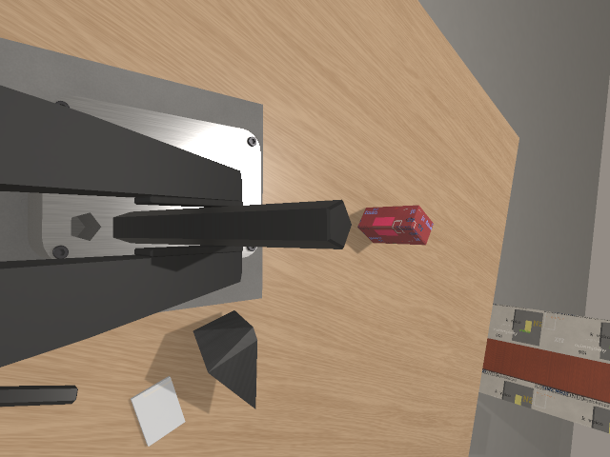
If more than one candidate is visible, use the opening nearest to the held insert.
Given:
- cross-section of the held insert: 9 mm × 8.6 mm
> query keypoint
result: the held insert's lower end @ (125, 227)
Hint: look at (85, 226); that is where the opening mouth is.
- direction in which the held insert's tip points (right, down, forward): [-0.81, 0.01, 0.59]
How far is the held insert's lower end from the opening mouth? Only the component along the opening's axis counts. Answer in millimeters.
Can't tell exactly from nearly end-on: probably 40 to 57 mm. A look from the side would settle it.
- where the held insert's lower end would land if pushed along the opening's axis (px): (86, 227)
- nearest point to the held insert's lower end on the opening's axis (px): (123, 226)
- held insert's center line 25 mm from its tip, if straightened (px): (159, 227)
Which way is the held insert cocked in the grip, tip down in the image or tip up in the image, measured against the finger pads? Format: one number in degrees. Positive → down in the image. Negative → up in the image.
+1
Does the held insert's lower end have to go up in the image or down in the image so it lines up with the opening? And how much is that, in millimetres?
0.2 mm up
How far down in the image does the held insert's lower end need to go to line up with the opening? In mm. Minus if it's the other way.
-0.2
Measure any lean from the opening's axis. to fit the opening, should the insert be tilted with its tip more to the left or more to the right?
right
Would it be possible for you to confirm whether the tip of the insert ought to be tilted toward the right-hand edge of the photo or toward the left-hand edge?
It ought to be tilted toward the right-hand edge.
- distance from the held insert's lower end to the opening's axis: 0.6 mm
